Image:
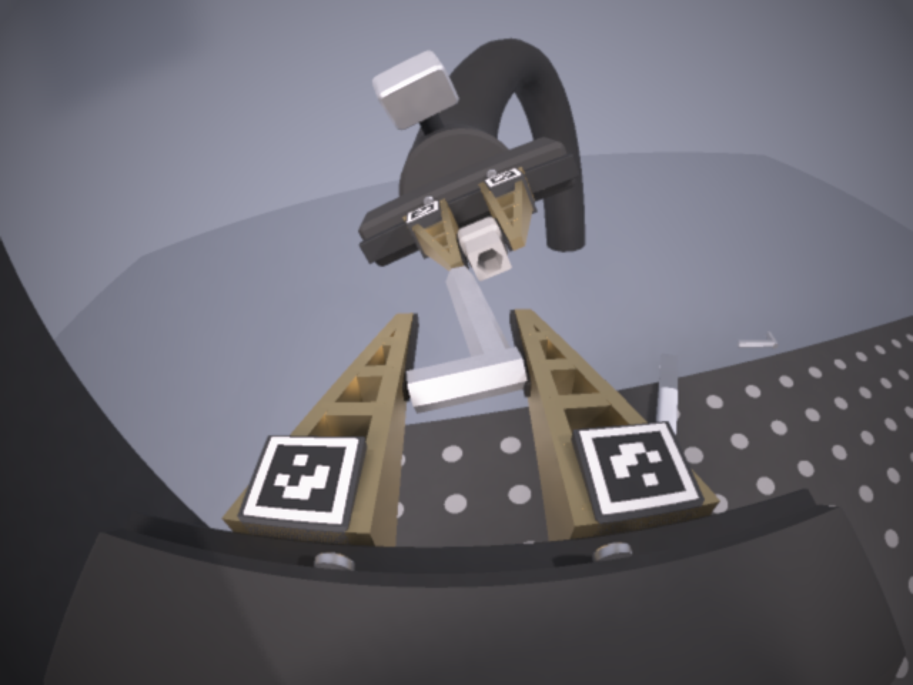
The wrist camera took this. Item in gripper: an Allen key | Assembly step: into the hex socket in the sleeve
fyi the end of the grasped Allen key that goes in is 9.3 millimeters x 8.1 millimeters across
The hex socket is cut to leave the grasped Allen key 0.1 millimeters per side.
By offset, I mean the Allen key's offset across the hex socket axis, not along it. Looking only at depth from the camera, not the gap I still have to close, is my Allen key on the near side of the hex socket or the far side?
It's on the far side.
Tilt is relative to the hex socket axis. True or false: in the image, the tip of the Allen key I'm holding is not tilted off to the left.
False
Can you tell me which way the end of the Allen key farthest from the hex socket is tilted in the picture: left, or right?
Right
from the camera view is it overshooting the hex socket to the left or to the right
to the left
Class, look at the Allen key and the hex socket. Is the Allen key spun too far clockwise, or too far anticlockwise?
clockwise
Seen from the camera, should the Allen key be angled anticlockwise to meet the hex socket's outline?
Yes
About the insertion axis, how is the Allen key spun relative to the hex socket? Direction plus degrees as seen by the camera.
CW 14°
